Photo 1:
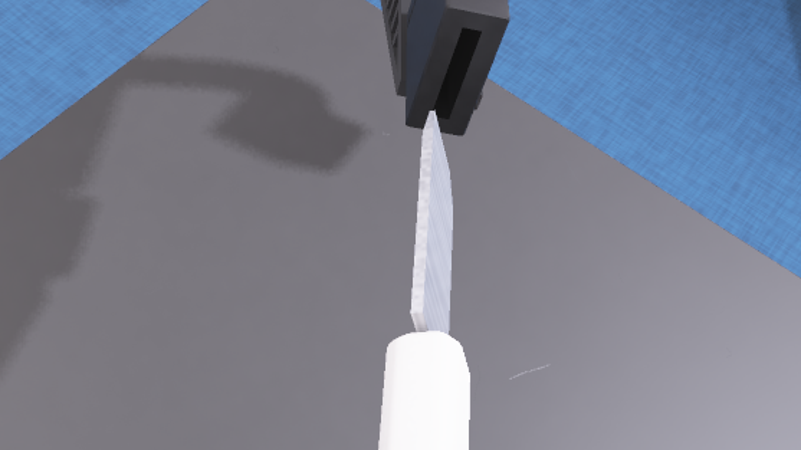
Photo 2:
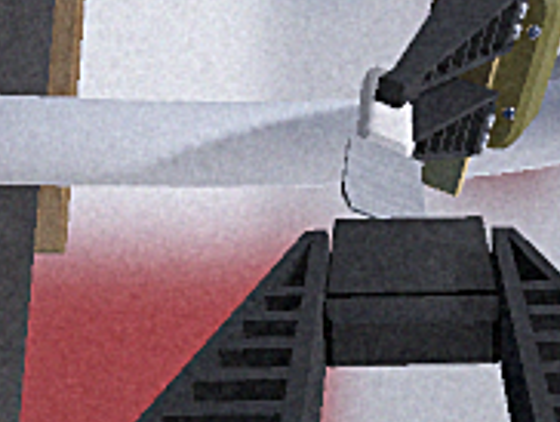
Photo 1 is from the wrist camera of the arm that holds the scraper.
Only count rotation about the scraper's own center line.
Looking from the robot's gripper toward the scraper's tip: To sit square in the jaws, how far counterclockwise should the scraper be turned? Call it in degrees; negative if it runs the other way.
-11
